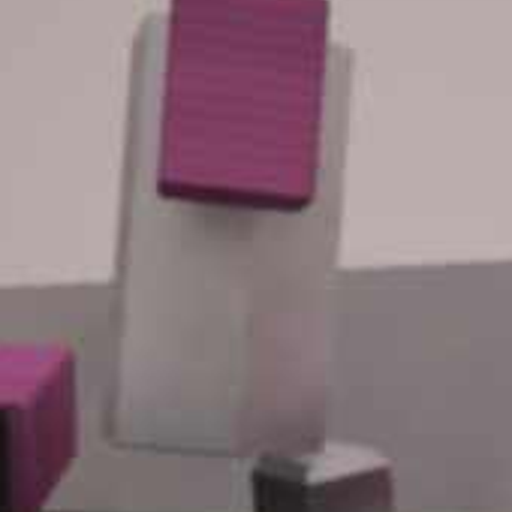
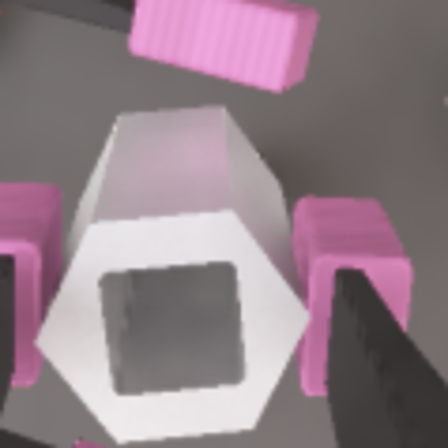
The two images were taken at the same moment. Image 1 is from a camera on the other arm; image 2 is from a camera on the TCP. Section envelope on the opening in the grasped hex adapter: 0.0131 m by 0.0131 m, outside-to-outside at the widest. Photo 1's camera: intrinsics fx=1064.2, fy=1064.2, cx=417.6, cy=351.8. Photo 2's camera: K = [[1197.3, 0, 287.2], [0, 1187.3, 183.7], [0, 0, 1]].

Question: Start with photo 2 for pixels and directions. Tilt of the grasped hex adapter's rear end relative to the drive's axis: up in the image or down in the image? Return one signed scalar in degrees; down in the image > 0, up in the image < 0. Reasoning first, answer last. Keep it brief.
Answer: Leading end at (180, 192)
30 mm back along its center line: (176, 272)
If it were straight, that would be at (154, 226)
The difference has a component of 47.1 px down in the image
At about 9.1 px/mm, that's 47.1 / 9.1 = 5.2 mm
Its rear end leans asin(5.2 / 30) = 10° that way, so its leading end points up in the image
So: +10
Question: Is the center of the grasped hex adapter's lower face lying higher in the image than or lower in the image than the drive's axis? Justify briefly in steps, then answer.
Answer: Leading end at (180, 192), drive at (202, 284)
Gap along the axis ≈ 3.1 mm
Pushed straight on, it lands at (182, 190)
Its miss has a component of 94.5 px up in the image
Scale that way ≈ 7.25 px/mm
Offset = 94.5 / 7.25 = 13.0 mm
So: higher
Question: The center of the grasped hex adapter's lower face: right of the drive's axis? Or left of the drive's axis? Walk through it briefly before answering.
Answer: Leading end at (180, 192), drive at (202, 284)
Gap along the axis ≈ 3.1 mm
Pushed straight on, it lands at (182, 190)
Its miss has a component of 19.5 px left
Scale that way ≈ 7.39 px/mm
Offset = 19.5 / 7.39 = 2.6 mm
So: left
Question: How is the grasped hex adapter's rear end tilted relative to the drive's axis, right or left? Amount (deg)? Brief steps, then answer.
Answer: Leading end at (180, 192)
30 mm back along its center line: (176, 272)
If it were straight, that would be at (154, 226)
The difference has a component of 21.1 px right
At about 9.29 px/mm, that's 21.1 / 9.29 = 2.3 mm
Its rear end leans asin(2.3 / 30) = 4° that way, so its leading end points left
So: 4° right
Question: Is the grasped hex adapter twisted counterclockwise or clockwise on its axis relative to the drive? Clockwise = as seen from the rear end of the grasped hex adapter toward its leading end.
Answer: clockwise
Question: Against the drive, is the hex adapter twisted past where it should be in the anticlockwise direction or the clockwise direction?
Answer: clockwise
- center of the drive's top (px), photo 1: (319, 452)
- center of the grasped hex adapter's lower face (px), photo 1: (210, 444)
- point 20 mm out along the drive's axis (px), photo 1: (306, 286)
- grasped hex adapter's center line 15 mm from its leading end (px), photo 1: (220, 313)
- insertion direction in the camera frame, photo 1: [0.07, 0.99, 0.12]
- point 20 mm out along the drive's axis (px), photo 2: (190, 317)
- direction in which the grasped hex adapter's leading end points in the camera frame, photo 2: [-0.07, -0.28, 0.96]
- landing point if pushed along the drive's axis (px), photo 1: (212, 471)
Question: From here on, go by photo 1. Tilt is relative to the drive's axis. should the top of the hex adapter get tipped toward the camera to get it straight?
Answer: yes
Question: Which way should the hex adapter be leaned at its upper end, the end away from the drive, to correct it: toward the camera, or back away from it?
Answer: Toward the camera
